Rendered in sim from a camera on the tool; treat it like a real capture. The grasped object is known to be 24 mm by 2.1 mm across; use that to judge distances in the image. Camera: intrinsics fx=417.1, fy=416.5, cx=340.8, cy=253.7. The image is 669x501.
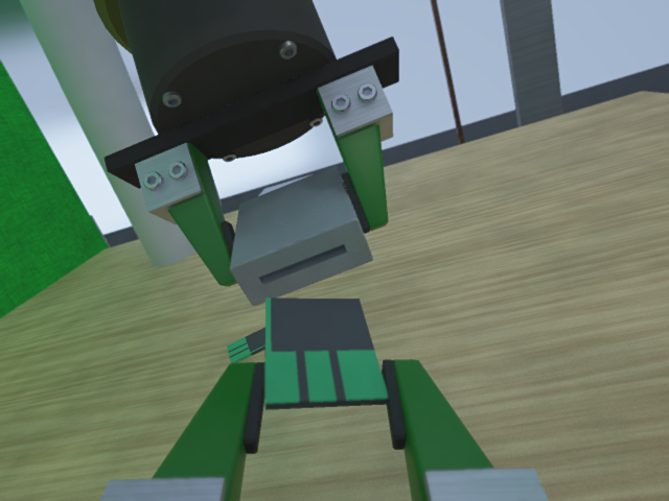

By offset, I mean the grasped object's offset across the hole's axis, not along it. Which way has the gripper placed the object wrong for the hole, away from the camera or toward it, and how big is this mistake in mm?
Away from the camera, 5.6 mm.

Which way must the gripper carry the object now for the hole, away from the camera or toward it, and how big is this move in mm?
Toward the camera, 5.6 mm.

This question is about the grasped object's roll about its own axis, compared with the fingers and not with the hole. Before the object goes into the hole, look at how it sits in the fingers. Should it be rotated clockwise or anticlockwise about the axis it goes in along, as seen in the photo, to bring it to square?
It should be rotated anticlockwise.

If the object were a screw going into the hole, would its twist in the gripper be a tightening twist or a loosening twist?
It would be a tightening twist of 6 degrees.

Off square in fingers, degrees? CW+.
+6°

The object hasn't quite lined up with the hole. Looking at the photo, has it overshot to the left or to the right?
It has overshot to the right.

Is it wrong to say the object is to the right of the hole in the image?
No

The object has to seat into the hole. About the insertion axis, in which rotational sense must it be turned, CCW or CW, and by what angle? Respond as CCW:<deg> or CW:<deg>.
CCW:27
